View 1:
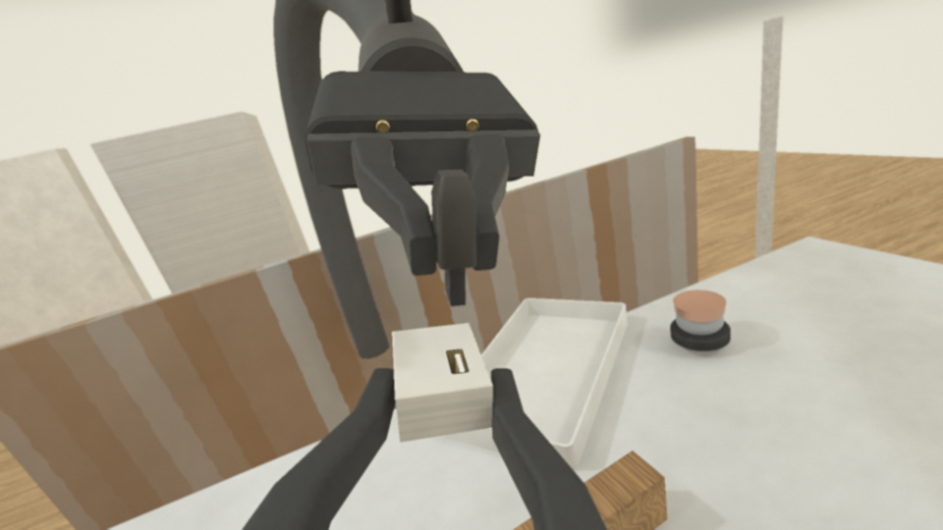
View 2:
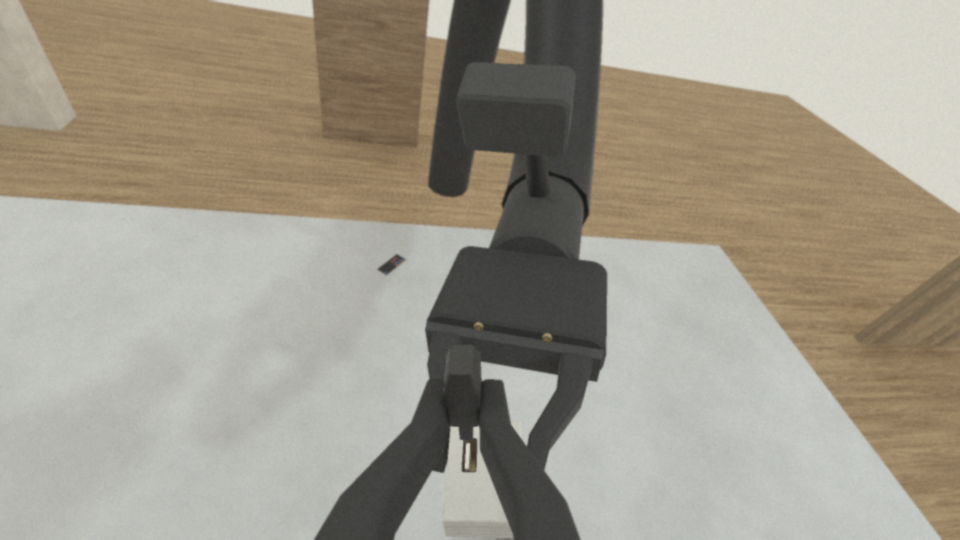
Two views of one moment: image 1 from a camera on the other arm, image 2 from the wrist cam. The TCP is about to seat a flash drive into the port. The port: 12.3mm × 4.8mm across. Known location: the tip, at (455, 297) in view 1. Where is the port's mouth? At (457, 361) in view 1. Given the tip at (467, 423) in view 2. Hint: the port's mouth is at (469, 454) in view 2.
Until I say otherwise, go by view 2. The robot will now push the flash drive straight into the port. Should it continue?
Yes. It's lined up and straight, so push it straight in.
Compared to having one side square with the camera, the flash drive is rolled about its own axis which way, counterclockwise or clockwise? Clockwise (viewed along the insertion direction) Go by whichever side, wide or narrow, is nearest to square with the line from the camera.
Clockwise
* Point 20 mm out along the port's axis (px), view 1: (455, 305)
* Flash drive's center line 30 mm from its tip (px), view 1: (452, 197)
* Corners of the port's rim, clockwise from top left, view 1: (446, 351), (461, 349), (468, 371), (452, 373)
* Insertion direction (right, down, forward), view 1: [0.01, 0.92, 0.38]
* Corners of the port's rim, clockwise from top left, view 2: (464, 439), (476, 439), (475, 471), (462, 471)
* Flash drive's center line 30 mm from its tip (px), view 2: (462, 372)
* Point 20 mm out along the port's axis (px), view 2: (467, 428)
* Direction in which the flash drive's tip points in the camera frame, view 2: [0.02, 0.75, 0.66]
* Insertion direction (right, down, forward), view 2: [0.02, 0.75, 0.66]
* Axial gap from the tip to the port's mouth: 23 mm
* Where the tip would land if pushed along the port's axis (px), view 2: (469, 454)
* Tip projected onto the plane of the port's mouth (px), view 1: (456, 361)
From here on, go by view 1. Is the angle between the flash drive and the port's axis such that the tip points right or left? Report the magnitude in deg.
0°
